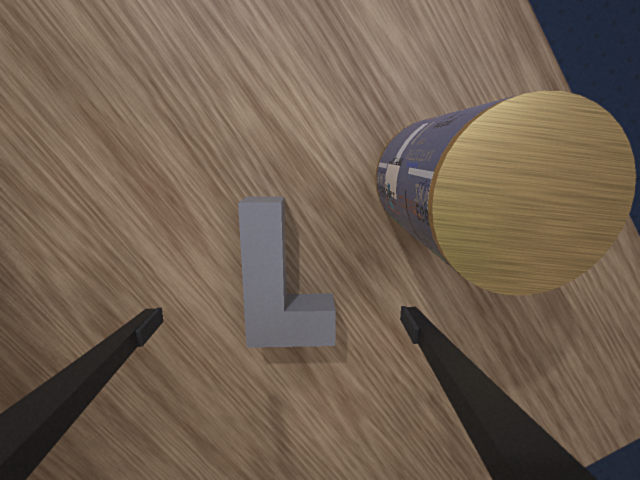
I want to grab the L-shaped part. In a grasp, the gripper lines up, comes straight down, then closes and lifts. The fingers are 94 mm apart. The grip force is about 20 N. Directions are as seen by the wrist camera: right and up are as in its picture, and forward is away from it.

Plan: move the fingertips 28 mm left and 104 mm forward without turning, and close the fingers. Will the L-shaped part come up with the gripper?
Yes.

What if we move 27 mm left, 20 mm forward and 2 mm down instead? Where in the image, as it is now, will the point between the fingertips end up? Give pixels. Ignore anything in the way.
[228, 308]

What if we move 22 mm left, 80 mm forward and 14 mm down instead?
[262, 309]

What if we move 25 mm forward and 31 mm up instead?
[288, 235]

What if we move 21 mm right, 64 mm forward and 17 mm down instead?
[330, 318]
